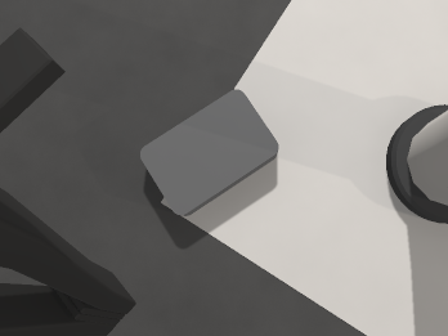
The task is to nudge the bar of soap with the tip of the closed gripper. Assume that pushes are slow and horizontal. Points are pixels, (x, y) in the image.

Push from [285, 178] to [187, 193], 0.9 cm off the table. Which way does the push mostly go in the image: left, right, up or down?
left

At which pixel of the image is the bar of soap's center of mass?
[211, 153]

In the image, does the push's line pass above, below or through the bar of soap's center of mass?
Below it

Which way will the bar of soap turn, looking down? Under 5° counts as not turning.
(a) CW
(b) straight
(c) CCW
a
